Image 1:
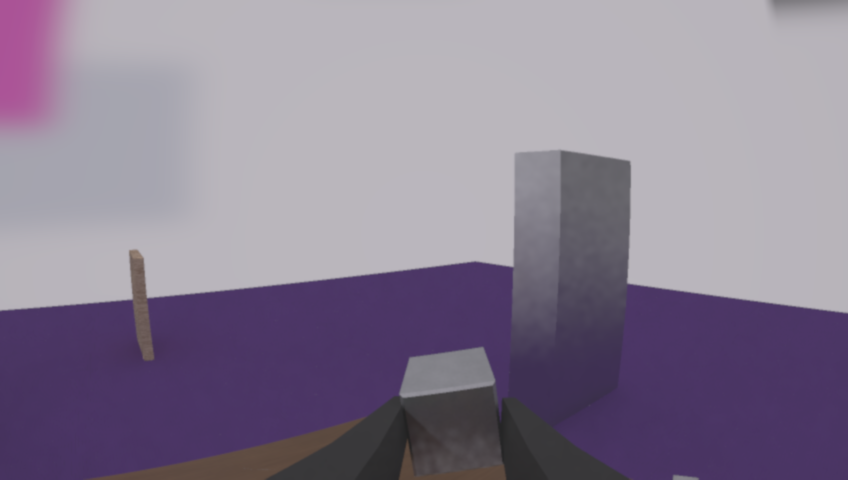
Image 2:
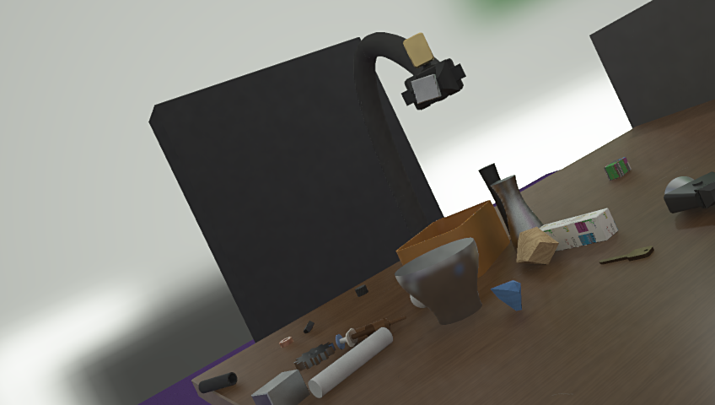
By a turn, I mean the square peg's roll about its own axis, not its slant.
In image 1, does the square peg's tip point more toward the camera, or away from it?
away
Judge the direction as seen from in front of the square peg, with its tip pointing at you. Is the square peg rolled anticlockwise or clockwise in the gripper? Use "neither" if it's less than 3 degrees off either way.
clockwise
